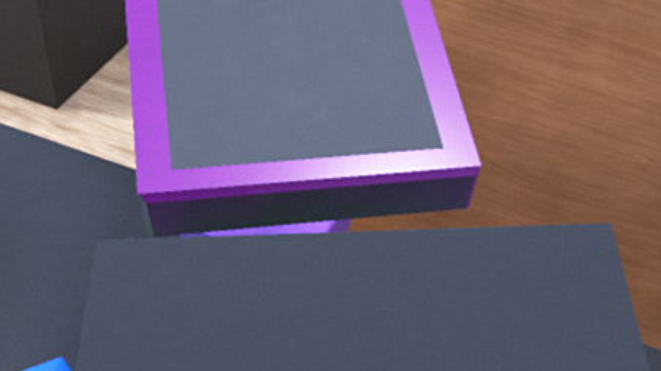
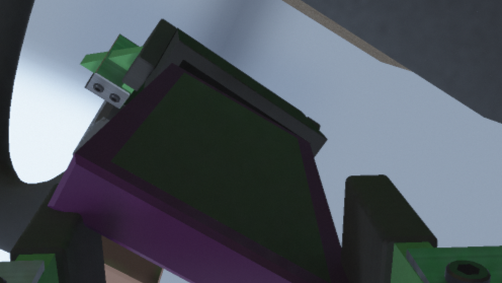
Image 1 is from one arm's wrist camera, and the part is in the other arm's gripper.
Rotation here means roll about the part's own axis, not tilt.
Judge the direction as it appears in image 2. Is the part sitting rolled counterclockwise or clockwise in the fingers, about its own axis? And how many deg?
clockwise, 31°
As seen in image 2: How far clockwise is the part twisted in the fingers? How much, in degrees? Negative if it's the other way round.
31
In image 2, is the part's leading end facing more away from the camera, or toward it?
away
